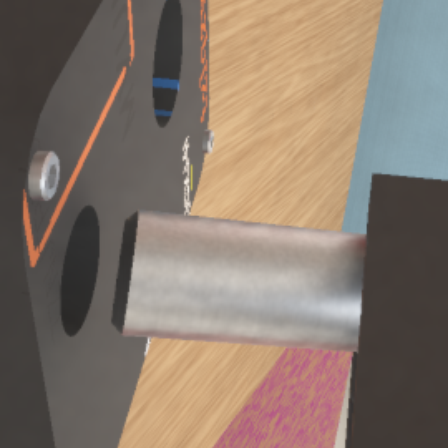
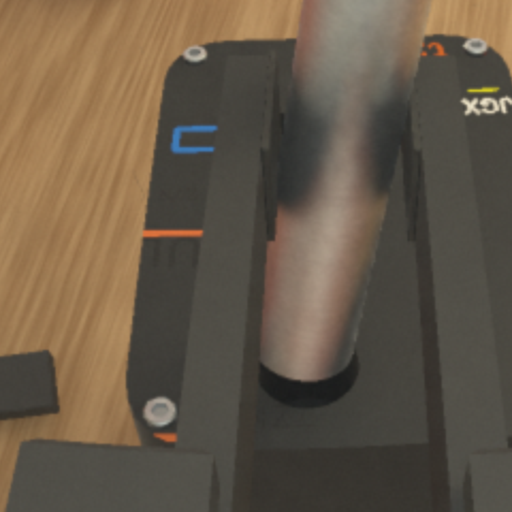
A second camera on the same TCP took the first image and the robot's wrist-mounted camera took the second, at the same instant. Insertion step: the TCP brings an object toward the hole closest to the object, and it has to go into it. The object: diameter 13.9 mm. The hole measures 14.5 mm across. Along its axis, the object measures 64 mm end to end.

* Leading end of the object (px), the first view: (118, 270)
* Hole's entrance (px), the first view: (81, 270)
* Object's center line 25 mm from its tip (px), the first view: (338, 290)
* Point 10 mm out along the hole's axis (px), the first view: (172, 278)
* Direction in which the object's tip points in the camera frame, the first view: [-0.95, -0.13, -0.29]
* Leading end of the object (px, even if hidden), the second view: (301, 350)
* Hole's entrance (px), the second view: (307, 365)
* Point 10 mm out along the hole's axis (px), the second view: (305, 323)
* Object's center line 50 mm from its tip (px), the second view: (361, 27)
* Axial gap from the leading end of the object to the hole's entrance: 4.2 mm
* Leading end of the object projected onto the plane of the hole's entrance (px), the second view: (301, 367)
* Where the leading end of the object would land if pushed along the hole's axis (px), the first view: (79, 267)

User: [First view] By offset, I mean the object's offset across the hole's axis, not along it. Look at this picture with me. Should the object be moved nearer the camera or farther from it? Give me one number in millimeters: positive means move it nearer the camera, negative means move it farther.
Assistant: -0.7 mm

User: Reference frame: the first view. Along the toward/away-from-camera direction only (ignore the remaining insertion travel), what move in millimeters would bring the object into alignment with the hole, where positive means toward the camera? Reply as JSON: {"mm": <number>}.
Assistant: {"mm": -0.7}

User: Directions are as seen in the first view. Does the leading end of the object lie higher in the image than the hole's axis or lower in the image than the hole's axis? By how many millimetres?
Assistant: Higher, 0.3 mm

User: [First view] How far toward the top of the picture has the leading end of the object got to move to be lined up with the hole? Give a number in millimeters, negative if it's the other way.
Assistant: -0.3

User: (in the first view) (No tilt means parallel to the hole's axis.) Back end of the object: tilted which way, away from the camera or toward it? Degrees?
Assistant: Away from the camera, 13°
